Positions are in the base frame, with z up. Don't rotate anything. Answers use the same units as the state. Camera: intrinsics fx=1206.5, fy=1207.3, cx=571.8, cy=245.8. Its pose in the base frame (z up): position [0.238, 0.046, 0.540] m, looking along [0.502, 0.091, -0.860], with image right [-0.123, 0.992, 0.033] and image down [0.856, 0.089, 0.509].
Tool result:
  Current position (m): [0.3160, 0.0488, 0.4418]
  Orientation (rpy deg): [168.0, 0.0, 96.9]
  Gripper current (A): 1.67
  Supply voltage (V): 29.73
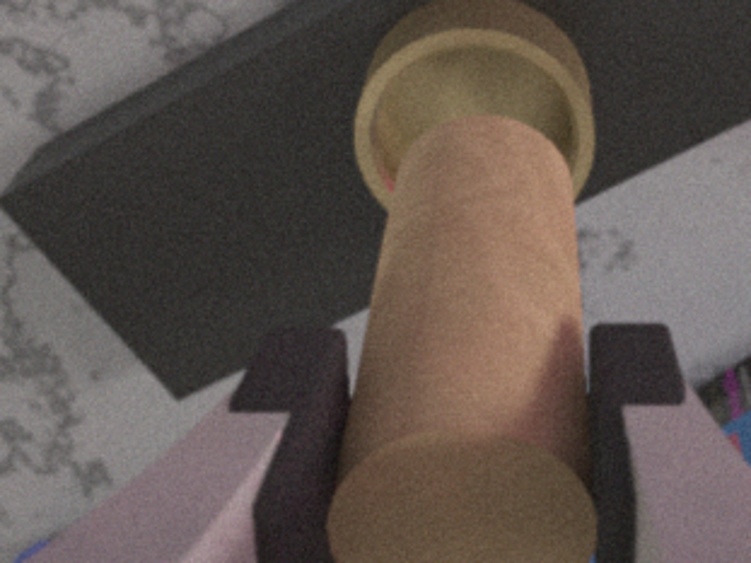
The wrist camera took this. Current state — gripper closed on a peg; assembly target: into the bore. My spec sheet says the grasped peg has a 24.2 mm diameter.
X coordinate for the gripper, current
0.3160
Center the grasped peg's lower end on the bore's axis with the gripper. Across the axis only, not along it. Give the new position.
[0.3155, 0.0469, 0.4418]
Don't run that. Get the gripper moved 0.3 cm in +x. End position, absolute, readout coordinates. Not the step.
[0.3190, 0.0488, 0.4418]
